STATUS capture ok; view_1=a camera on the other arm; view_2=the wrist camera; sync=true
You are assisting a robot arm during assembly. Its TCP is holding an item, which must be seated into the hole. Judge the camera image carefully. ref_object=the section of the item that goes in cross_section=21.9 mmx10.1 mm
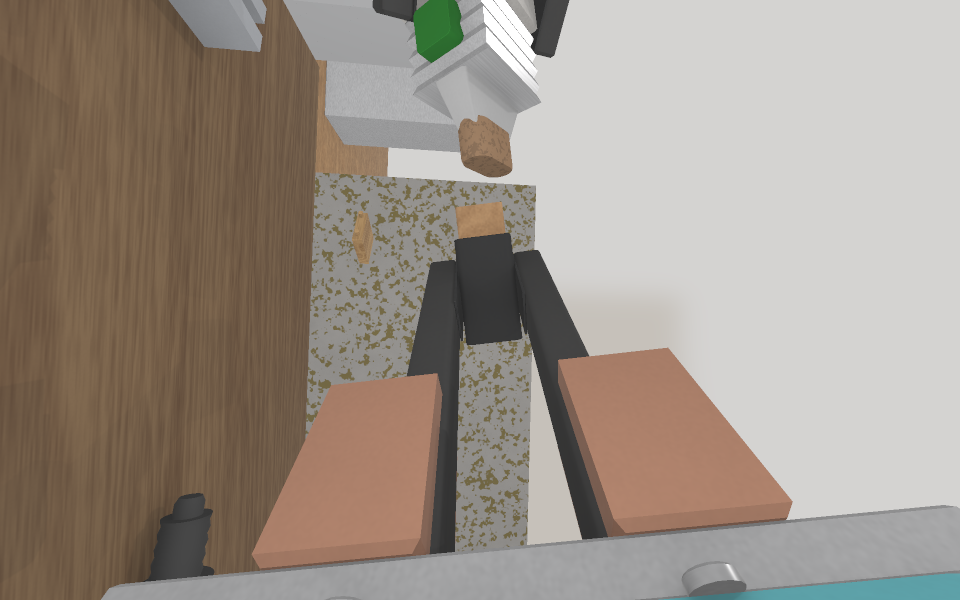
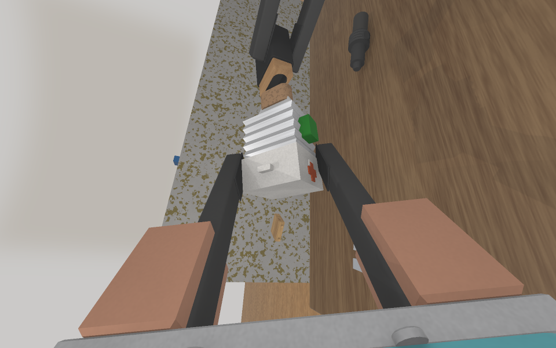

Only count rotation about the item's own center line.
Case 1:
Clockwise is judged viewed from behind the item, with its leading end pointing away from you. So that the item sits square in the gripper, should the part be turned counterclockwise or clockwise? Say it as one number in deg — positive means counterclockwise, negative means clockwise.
-28
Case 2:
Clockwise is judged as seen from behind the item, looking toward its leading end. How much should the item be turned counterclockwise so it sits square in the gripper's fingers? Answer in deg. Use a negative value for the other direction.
-28
